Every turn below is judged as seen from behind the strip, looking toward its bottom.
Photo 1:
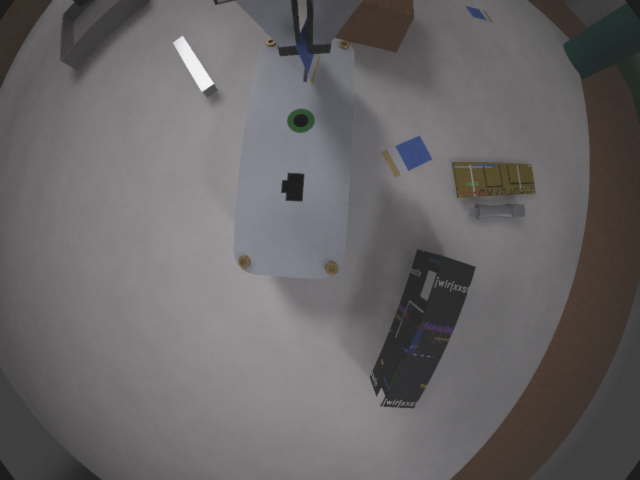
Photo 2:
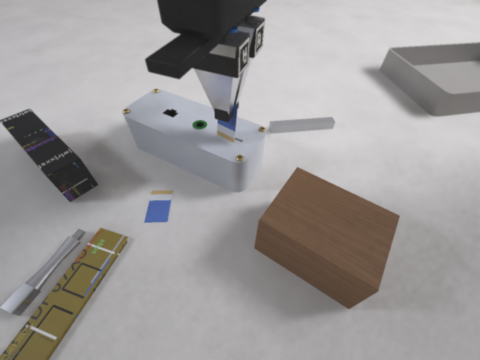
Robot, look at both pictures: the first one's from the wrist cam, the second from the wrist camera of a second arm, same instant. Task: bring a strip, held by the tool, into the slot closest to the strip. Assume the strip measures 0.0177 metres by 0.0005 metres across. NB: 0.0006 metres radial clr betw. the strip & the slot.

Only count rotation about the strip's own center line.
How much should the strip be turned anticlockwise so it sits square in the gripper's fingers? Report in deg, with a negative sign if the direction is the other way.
17
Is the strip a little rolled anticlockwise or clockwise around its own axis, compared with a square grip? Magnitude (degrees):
17 degrees clockwise
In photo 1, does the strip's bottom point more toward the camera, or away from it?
Away
